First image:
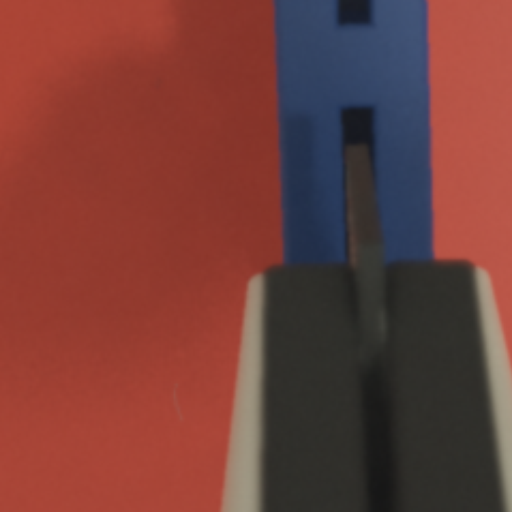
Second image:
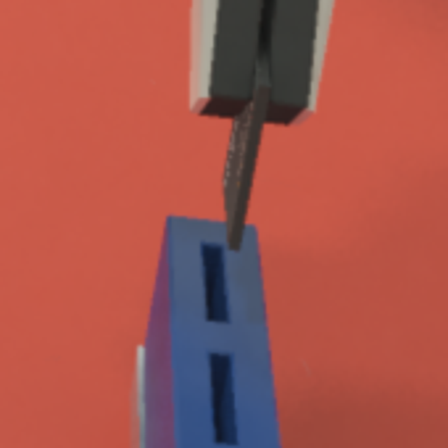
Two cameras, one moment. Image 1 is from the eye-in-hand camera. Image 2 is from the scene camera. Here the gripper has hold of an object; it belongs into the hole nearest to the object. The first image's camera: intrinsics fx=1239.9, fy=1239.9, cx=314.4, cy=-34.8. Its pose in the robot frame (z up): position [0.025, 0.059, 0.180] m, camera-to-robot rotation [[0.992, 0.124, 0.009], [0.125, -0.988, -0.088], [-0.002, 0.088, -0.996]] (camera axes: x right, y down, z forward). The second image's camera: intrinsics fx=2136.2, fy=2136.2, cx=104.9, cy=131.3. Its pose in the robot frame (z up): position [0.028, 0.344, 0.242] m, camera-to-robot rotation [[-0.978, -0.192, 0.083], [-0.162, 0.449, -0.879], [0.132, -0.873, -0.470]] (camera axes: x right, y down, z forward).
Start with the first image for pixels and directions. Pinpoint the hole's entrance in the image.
[360, 220]

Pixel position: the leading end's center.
[359, 260]

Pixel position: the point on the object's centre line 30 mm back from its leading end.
[373, 386]

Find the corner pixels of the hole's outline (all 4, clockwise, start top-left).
[340, 108], [373, 107], [380, 329], [347, 330]

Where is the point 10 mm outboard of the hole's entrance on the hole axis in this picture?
[364, 248]

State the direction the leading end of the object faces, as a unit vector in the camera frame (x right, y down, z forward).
[0.00, -0.09, 1.00]

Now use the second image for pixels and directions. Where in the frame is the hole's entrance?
[215, 281]

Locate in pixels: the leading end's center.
[230, 215]

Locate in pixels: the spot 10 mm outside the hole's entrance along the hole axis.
[224, 233]

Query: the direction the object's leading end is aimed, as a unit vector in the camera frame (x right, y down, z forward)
[-0.13, 0.87, 0.47]

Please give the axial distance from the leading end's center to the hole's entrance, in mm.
14 mm

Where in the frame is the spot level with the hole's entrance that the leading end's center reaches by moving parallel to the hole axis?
[218, 281]

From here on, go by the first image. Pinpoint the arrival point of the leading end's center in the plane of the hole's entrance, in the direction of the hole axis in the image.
[355, 221]

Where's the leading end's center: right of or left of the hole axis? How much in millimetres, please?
Left, 1 mm
